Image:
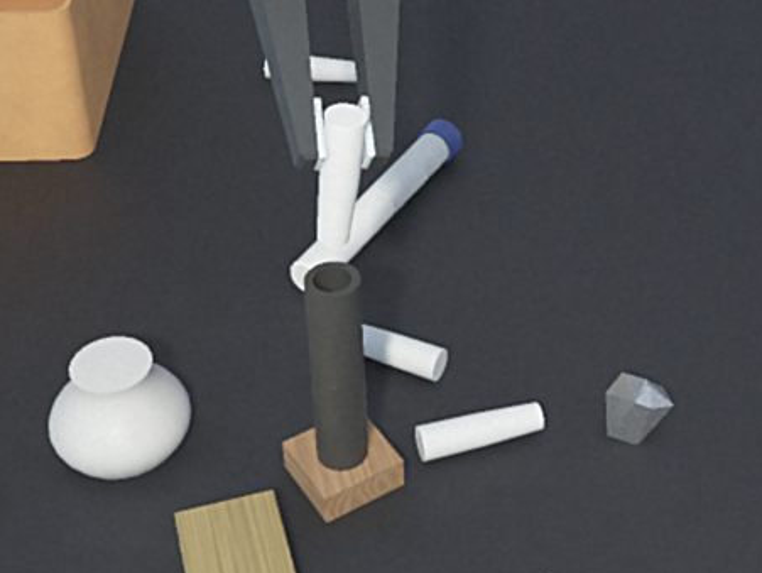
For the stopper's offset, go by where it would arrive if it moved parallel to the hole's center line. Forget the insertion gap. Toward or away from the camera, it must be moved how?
Away from the camera
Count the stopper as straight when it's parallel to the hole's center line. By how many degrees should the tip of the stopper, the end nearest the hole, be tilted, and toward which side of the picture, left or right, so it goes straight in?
7° to the right
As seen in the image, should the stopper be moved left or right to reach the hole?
Left
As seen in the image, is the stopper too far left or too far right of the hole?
Too far right
